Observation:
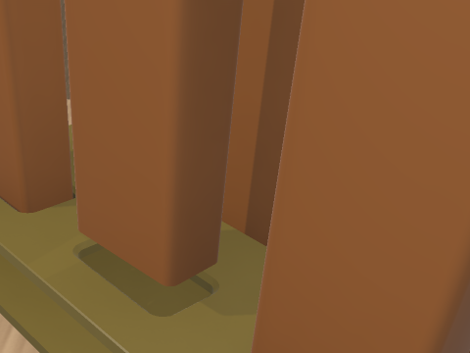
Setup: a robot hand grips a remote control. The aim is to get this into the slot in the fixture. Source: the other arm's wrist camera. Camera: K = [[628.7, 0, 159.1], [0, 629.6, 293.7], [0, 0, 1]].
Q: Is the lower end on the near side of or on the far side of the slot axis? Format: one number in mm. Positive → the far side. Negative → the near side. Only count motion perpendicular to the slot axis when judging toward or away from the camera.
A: -3.4
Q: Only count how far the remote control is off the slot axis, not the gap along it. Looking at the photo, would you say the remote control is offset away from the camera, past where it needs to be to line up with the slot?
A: No
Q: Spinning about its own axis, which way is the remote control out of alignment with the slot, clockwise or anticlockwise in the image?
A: It's out anticlockwise.
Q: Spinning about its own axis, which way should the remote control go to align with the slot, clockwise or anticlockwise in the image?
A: It should go clockwise.
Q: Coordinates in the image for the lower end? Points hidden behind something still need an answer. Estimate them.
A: [145, 243]
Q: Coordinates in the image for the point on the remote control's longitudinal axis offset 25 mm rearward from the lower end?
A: [147, 155]
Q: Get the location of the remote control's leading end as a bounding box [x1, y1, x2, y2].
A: [73, 205, 222, 289]
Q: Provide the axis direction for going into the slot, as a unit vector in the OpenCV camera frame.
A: [-0.03, 0.80, 0.60]
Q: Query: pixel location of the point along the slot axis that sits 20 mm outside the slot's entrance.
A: [144, 203]
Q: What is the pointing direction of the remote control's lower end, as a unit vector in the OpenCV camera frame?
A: [-0.03, 0.80, 0.60]
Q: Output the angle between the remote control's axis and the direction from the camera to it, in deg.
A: 57.4
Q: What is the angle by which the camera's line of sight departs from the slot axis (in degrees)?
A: 55.2
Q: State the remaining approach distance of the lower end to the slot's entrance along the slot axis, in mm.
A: 10.0 mm
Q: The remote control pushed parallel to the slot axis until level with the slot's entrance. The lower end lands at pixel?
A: [145, 274]
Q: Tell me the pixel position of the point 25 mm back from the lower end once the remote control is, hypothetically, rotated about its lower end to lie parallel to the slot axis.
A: [147, 155]
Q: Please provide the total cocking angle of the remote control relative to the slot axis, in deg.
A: 0.0
